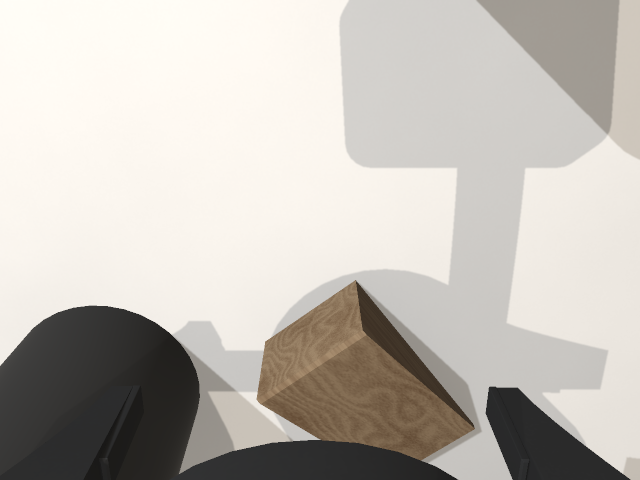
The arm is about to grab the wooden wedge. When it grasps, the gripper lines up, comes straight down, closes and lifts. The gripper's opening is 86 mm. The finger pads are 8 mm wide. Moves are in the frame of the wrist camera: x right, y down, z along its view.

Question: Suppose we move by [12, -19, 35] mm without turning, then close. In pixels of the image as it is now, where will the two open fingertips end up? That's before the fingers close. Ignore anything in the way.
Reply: [216, 306] and [495, 307]

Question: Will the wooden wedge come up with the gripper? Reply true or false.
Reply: false
